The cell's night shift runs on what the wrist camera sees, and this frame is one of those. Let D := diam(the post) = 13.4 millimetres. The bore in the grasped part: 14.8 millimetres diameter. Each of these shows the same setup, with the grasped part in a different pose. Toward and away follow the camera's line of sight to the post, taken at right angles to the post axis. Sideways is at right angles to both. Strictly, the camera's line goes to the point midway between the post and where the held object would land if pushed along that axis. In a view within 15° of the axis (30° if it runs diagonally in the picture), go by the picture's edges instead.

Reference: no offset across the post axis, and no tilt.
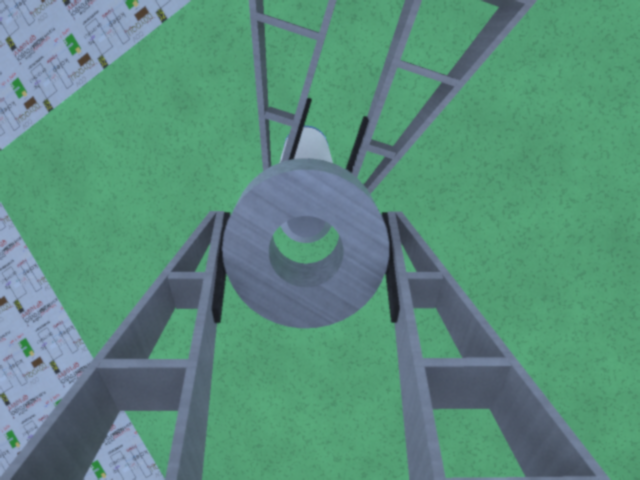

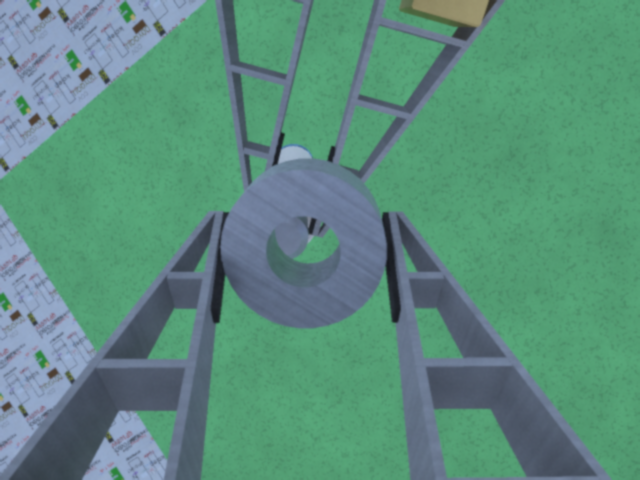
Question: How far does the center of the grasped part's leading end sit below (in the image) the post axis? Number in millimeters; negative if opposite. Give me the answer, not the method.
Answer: -10.4

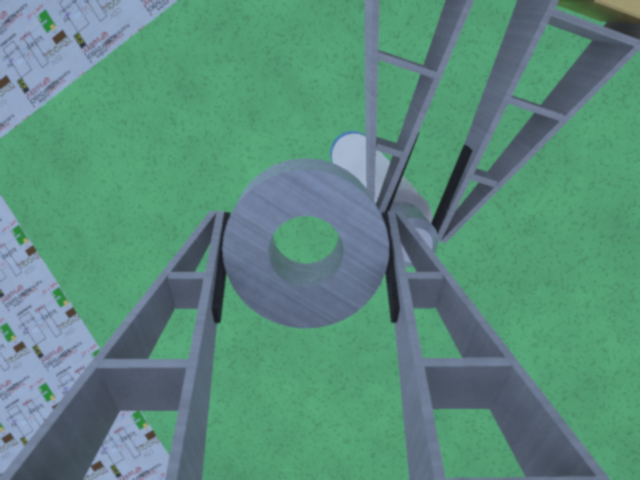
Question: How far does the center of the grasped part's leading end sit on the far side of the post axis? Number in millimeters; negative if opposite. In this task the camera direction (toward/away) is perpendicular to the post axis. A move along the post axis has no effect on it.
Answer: -19.7

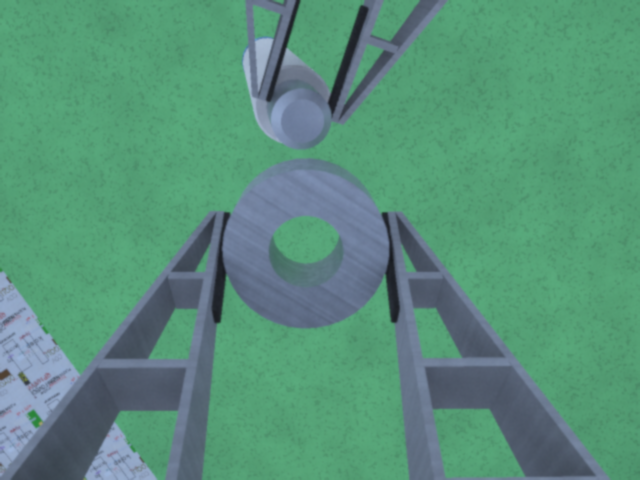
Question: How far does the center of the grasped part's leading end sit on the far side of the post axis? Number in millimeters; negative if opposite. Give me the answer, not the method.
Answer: +21.5

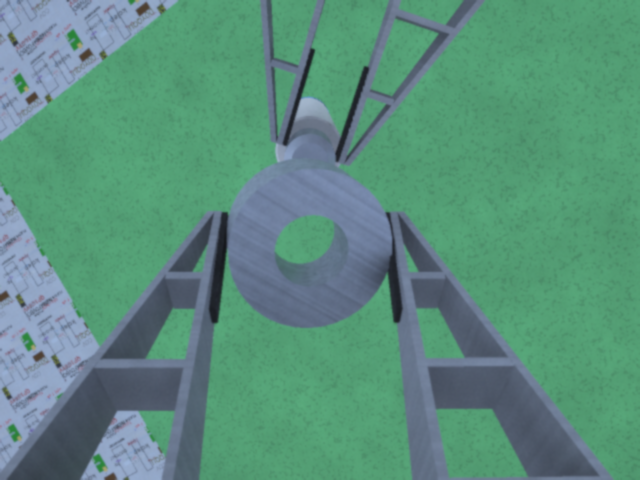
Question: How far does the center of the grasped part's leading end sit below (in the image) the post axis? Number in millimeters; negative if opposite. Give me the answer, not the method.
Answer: +12.0

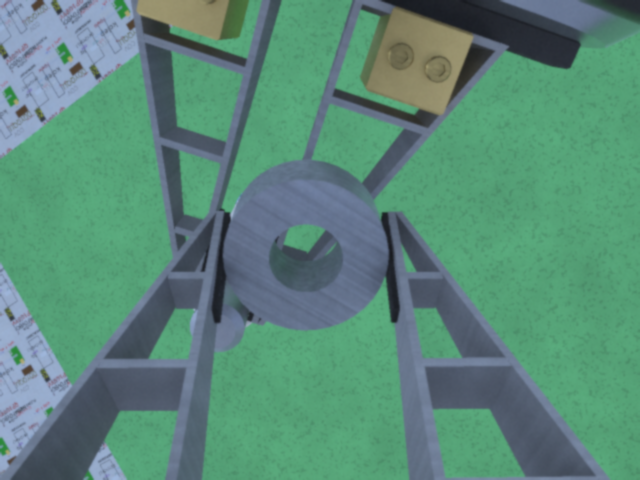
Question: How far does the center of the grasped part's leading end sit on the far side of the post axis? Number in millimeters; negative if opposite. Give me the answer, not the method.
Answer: -31.0

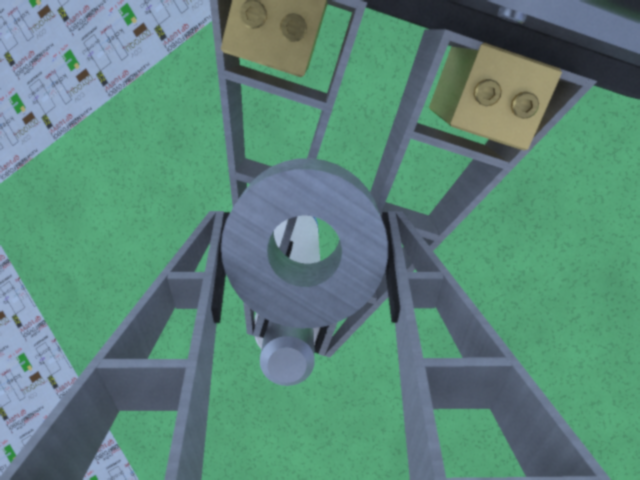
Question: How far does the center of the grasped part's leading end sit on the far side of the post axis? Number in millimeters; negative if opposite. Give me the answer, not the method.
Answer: -34.0
